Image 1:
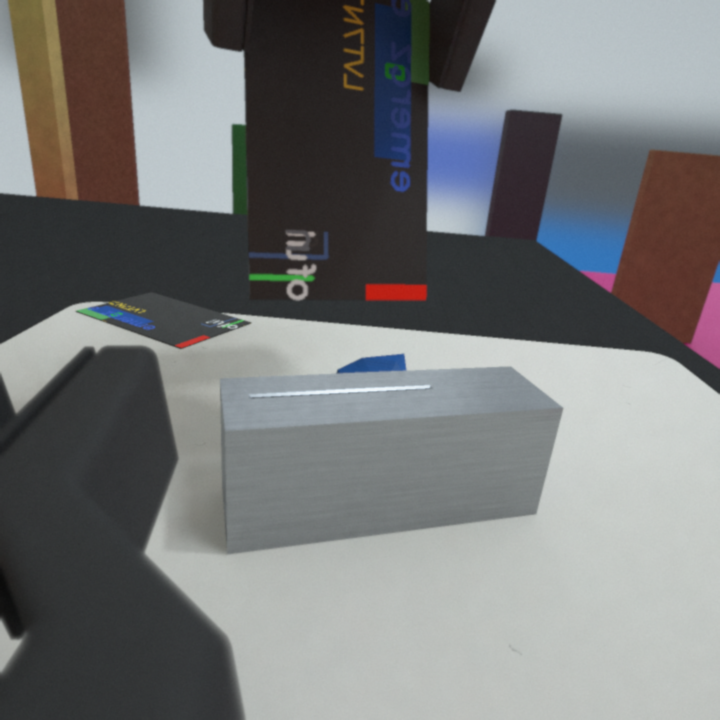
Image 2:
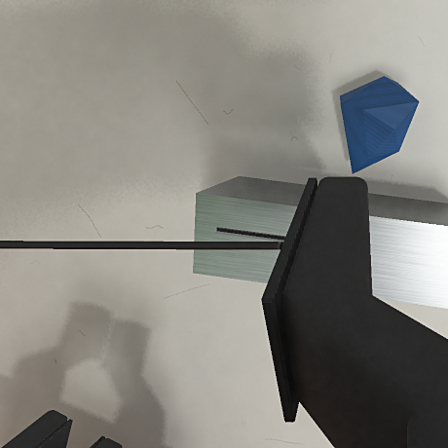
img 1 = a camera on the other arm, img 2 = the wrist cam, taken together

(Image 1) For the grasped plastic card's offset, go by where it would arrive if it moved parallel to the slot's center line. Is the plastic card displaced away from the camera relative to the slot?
Yes
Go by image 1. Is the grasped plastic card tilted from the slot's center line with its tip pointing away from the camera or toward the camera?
Toward
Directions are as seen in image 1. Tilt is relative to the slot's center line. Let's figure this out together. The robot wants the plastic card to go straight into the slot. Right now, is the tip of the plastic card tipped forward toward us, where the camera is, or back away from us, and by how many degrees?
Forward toward us, 17 degrees.
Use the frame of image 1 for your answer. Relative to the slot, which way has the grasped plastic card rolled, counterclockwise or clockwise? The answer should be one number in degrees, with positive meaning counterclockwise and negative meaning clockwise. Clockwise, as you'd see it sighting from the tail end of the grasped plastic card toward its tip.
7
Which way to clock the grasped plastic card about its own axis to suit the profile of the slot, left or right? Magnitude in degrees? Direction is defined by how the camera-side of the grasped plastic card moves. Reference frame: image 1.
7° left
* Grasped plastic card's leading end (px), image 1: (343,300)
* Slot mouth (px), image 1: (344,391)
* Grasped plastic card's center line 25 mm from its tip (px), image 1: (343,210)
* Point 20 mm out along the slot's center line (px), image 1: (349,327)
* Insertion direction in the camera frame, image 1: [-0.08, 0.92, 0.39]
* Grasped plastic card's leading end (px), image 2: (265,243)
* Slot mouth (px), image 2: (289,239)
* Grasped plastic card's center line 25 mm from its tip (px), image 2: (235,243)
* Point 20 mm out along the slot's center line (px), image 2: (272,258)
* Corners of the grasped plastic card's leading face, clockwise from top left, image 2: (181,241), (350,241), (350,244), (181,244)
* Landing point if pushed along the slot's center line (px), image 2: (289,221)
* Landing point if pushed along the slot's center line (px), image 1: (337,381)
